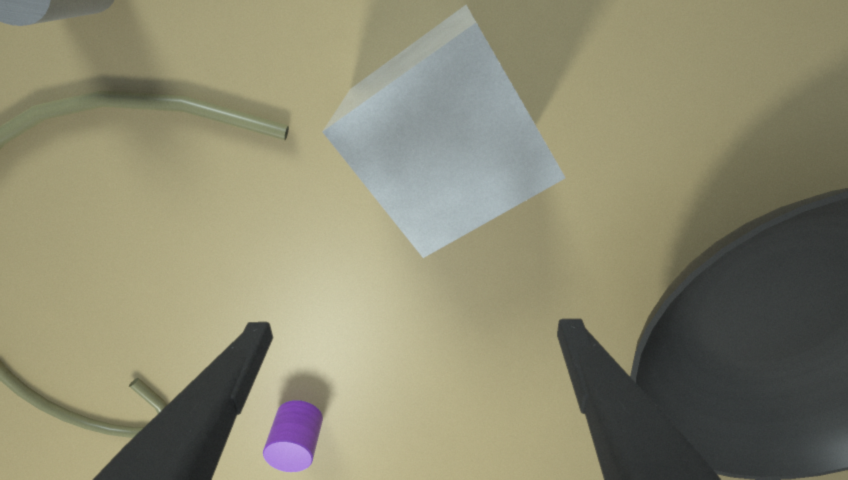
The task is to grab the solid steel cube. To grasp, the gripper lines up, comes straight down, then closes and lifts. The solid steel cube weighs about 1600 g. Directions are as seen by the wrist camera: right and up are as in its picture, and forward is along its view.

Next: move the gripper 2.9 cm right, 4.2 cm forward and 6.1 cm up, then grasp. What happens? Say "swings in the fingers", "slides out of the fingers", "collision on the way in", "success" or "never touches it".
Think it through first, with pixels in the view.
Open fingertips: (375, 159) and (600, 154)
Their height above the table: 2.9 cm
Way in: a finger hits the solid steel cube at (363, 182).
Answer: collision on the way in
